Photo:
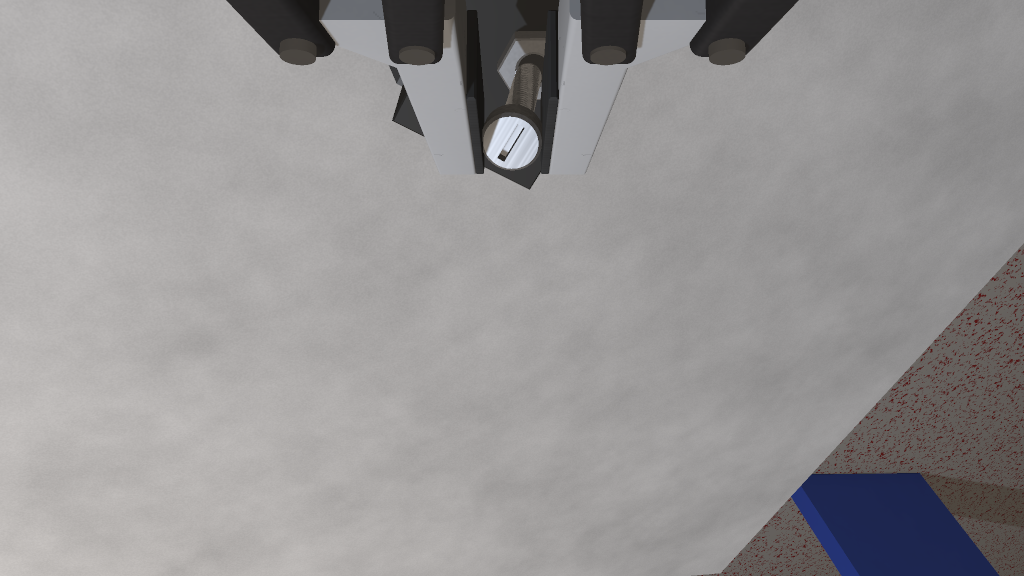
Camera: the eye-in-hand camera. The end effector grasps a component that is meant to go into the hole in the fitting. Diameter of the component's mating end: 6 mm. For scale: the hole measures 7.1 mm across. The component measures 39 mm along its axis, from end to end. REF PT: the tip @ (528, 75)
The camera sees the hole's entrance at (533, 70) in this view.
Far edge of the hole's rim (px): (534, 85)
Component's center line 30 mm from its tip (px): (515, 125)
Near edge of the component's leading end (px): (527, 62)
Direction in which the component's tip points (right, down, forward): [0.10, -0.53, 0.84]
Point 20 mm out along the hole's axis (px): (535, 103)
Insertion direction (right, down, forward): [0.00, -0.56, 0.83]
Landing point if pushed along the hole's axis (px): (528, 68)
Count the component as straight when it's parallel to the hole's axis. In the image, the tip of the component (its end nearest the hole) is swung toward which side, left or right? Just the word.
right
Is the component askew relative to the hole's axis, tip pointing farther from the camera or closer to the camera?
Farther
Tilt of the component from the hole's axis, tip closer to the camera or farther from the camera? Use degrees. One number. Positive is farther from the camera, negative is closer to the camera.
+2.0
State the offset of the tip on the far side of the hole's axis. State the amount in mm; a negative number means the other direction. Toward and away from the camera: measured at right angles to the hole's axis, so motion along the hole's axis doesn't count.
-0.6
